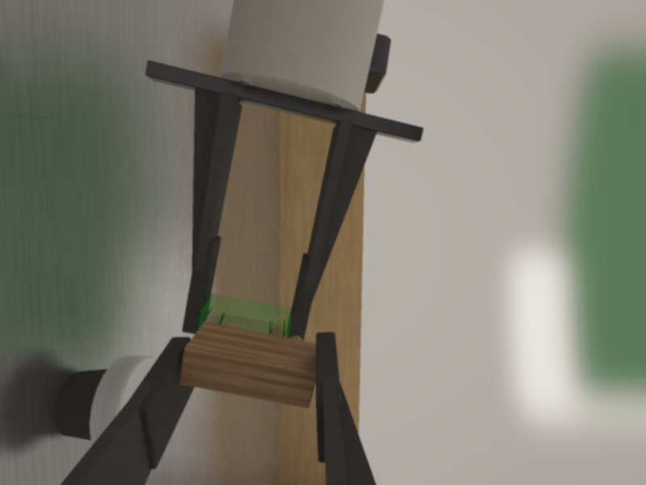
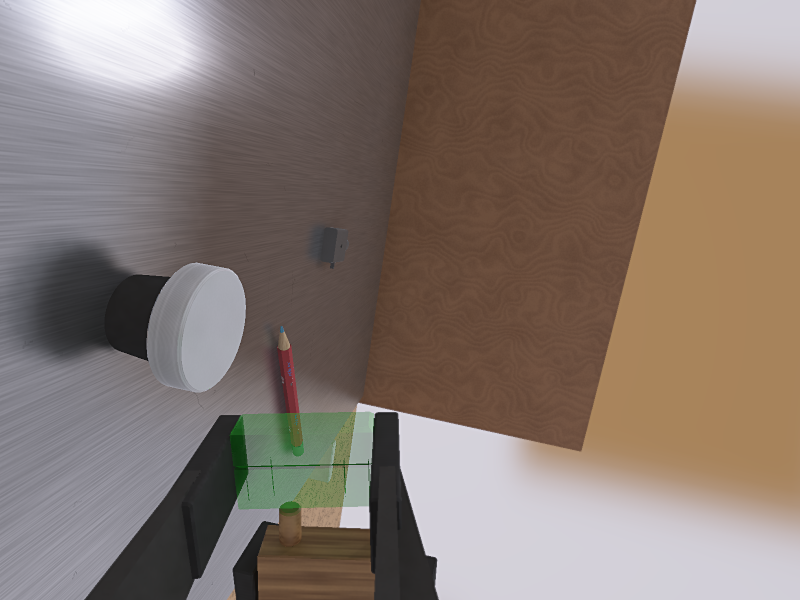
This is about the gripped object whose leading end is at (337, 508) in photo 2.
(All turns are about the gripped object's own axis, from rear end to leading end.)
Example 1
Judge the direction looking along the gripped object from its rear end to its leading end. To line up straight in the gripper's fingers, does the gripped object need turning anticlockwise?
yes
